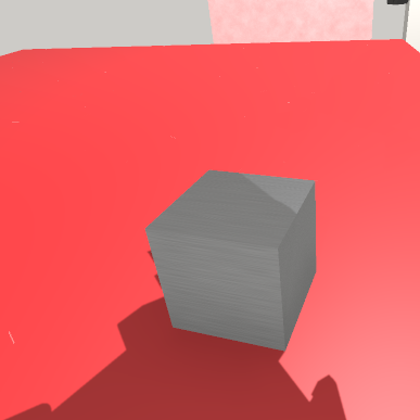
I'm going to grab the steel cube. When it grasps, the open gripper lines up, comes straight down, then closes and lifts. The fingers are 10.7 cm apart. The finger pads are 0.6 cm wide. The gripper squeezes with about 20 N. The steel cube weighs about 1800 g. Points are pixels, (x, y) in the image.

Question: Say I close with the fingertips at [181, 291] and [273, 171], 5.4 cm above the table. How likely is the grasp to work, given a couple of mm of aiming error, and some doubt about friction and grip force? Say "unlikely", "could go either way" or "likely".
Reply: could go either way
